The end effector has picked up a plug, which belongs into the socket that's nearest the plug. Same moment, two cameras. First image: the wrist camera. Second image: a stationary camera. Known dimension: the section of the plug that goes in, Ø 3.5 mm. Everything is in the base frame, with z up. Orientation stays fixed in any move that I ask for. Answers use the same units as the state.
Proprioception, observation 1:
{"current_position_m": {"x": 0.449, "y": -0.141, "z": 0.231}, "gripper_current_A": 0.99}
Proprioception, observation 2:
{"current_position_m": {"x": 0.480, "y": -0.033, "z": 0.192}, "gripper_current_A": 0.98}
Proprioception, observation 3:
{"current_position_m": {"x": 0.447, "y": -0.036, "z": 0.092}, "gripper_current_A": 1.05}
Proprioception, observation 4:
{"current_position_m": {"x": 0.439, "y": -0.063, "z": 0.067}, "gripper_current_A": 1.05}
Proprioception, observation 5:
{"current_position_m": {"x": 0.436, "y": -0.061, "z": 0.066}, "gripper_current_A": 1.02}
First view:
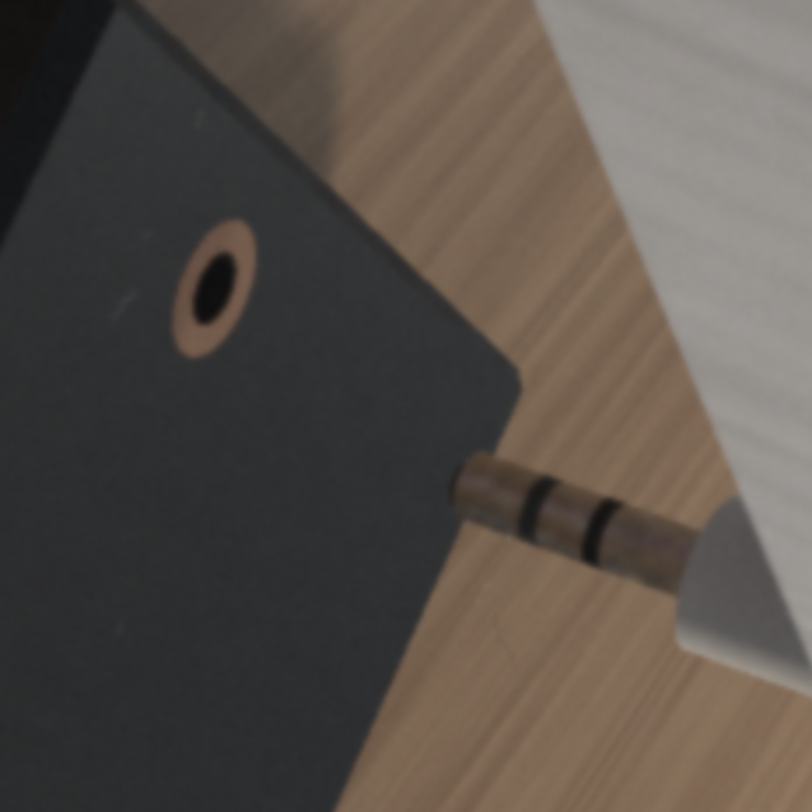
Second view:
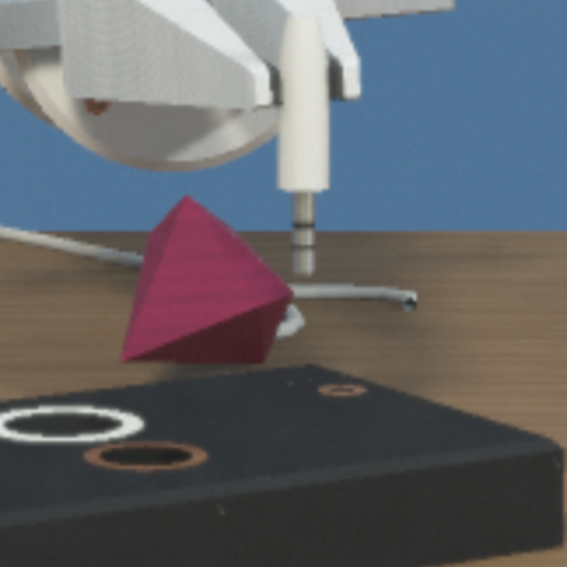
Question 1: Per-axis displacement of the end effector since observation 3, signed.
{"x": -0.011, "y": -0.025, "z": -0.026}
